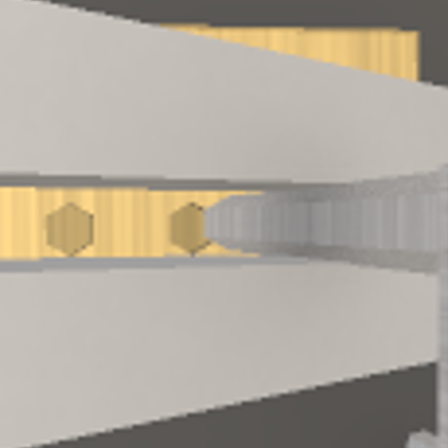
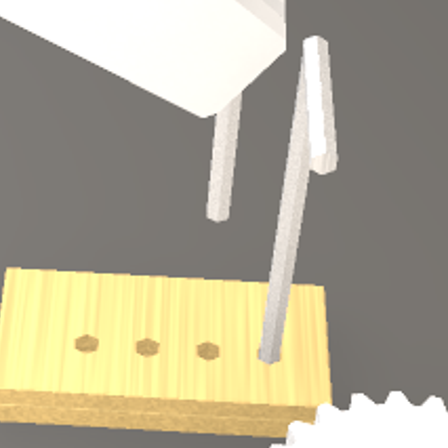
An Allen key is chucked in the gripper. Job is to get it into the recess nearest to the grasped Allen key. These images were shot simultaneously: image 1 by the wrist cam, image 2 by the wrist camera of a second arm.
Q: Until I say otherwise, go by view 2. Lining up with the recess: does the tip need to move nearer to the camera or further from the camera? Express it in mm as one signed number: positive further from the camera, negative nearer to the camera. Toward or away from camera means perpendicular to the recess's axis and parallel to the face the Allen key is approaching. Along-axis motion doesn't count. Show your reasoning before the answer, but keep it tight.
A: Tip at (217, 215), recess at (208, 351)
Gap along the axis ≈ 30.7 mm
Pushed straight in, it lands at (203, 348)
Its miss has a component of 2.4 px further from the camera
Scale that way ≈ 4.35 px/mm
Offset = 2.4 / 4.35 = 0.6 mm
So: -0.6

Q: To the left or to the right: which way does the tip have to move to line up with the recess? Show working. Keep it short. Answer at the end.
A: Tip at (217, 215), recess at (208, 351)
Gap along the axis ≈ 30.7 mm
Pushed straight in, it lands at (203, 348)
Its miss has a component of 5.5 px to the left
Scale that way ≈ 5.92 px/mm
Offset = 5.5 / 5.92 = 0.9 mm
So: Right
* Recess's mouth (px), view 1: (192, 228)
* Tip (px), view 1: (228, 223)
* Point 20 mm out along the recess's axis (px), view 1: (221, 230)
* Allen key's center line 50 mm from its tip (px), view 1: (380, 223)
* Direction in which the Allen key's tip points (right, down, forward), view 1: [-0.27, 0.00, 0.96]
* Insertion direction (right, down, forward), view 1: [-0.27, -0.01, 0.96]
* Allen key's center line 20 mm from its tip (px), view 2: (227, 114)
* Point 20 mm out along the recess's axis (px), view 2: (217, 267)
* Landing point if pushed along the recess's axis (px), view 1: (181, 221)
